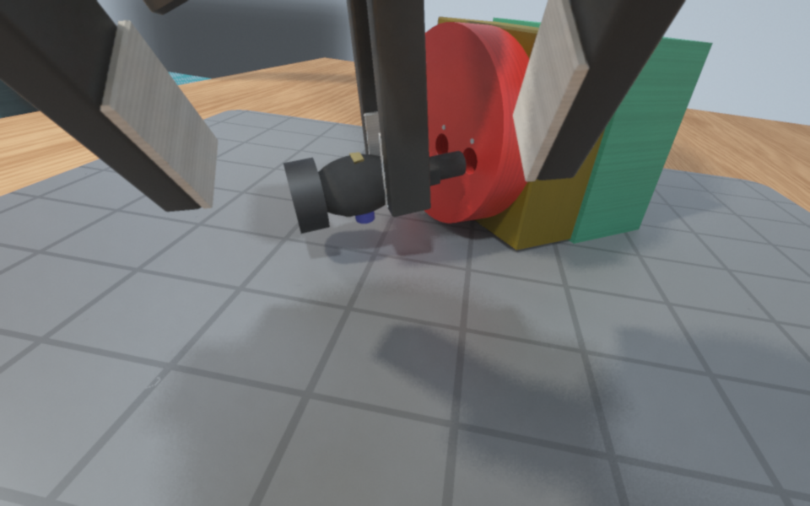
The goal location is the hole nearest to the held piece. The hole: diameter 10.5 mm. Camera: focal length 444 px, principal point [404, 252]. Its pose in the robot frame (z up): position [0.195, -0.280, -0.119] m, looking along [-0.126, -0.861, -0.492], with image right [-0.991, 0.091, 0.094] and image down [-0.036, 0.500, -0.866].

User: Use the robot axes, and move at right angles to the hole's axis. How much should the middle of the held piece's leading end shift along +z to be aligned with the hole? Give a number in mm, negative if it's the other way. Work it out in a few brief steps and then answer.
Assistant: Move toward the bottom of the picture ≈ -0.5 mm, along [-0.14, 0.33, -0.93]
Move to the far side ≈ 2.2 mm, along [0.37, -0.86, -0.36]
z: -0.5 × -0.93 + 2.2 × -0.36 = -0.3 mm
=> -0.3
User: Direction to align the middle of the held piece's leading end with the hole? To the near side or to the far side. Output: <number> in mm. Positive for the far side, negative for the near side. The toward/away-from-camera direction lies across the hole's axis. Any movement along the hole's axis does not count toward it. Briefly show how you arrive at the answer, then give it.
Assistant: Tip at [461, 162], hole at [469, 160]
Gap along the axis ≈ 5.6 mm
Pushed straight in, it lands at [472, 161]
Its miss has a component of 3.3 px to the near side
Scale that way ≈ 1.49 px/mm
Offset = 3.3 / 1.49 = 2.2 mm
=> 2.2
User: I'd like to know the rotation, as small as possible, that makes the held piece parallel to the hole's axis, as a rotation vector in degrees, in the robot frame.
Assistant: [4, -10, 10]
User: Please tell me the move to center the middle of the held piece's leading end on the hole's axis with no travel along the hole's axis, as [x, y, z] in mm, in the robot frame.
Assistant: [0.9, -2.1, -0.3]
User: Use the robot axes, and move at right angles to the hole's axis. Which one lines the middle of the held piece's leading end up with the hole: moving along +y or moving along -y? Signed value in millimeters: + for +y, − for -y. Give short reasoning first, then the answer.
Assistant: Move toward the bottom of the picture ≈ -0.5 mm, along [-0.14, 0.33, -0.93]
Move to the far side ≈ 2.2 mm, along [0.37, -0.86, -0.36]
y: -0.5 × 0.33 + 2.2 × -0.86 = -2.1 mm
=> -2.1
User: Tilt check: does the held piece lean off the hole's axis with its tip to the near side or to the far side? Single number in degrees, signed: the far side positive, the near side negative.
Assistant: -14
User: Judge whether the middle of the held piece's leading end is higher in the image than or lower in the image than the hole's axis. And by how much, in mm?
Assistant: 0.5 mm lower
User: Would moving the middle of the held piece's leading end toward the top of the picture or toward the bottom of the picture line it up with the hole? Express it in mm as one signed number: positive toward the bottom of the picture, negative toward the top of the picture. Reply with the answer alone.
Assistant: -0.5
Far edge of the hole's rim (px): [461, 161]
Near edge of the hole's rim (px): [477, 160]
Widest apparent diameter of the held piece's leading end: 24 px
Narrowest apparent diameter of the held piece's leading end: 9 px
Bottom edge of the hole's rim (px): [469, 173]
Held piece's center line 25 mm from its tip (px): [402, 175]
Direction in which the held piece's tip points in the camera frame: [0.95, -0.24, 0.21]
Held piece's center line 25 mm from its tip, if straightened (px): [406, 167]
